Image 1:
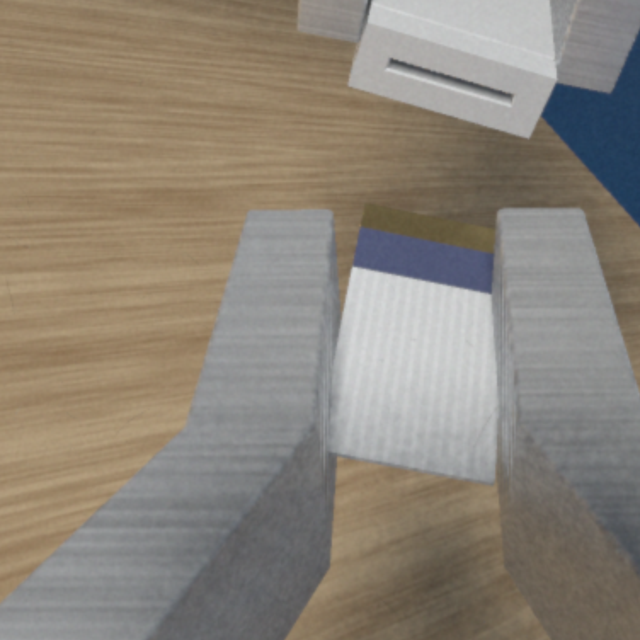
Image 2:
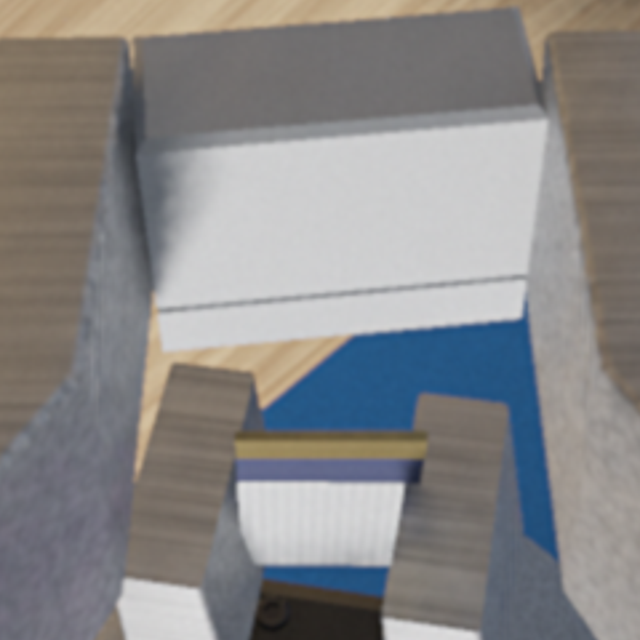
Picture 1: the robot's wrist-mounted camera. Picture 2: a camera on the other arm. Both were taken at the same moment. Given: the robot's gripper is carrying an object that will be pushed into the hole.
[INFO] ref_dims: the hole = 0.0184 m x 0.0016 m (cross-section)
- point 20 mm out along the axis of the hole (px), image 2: (335, 409)
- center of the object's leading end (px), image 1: (436, 220)
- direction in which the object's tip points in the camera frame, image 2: [0.02, -0.62, -0.79]
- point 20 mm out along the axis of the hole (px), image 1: (445, 169)
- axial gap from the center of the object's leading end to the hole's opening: 28 mm

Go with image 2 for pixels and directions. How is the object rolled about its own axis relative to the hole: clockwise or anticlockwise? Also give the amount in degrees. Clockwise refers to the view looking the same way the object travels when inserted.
anticlockwise, 6°
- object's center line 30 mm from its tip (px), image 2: (325, 550)
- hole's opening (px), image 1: (451, 82)

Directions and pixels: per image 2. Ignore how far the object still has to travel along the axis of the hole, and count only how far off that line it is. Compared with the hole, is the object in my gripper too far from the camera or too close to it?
It's too far from the camera.

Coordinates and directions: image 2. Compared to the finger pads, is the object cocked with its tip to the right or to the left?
right
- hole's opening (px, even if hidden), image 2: (335, 276)
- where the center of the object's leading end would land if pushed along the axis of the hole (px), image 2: (331, 256)

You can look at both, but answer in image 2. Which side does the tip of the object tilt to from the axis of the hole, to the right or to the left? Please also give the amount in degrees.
right, 1°
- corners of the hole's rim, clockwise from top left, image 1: (390, 59), (514, 96), (510, 105), (387, 69)

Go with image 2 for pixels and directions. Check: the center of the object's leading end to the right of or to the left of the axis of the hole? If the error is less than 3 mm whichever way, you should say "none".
none

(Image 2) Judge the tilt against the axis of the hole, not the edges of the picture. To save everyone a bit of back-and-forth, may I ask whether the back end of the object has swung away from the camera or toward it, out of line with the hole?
Away

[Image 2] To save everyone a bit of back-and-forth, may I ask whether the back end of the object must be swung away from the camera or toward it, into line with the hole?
Toward
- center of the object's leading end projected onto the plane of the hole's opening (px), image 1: (446, 93)

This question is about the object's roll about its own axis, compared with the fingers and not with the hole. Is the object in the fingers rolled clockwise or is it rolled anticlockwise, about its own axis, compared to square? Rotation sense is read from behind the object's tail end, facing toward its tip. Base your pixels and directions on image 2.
clockwise
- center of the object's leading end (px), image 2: (331, 436)
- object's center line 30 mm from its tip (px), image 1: (409, 437)

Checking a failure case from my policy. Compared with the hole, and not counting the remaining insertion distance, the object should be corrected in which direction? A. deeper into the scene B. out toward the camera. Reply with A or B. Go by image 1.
B

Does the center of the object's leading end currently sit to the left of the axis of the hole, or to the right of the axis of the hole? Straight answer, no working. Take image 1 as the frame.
left

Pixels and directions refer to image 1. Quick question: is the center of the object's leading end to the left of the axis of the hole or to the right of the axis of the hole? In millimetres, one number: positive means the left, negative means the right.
1
